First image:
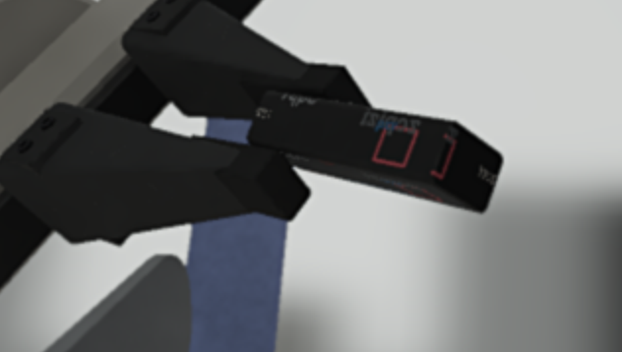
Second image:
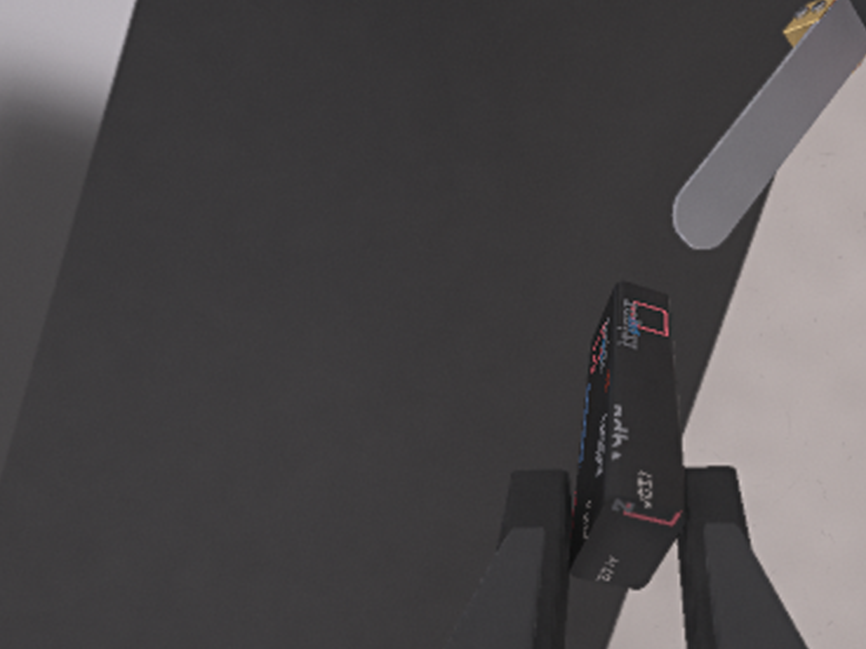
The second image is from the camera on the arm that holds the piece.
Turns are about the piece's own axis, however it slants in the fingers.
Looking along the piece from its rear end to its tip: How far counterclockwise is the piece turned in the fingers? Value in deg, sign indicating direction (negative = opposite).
-20
